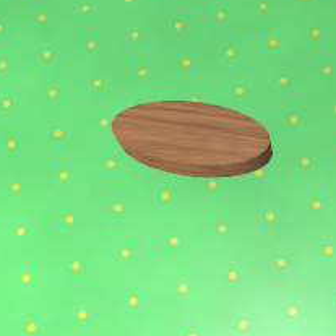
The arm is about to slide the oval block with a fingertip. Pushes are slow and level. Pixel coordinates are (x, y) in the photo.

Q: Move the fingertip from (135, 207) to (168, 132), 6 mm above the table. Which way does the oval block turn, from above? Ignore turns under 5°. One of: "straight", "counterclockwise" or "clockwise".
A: clockwise
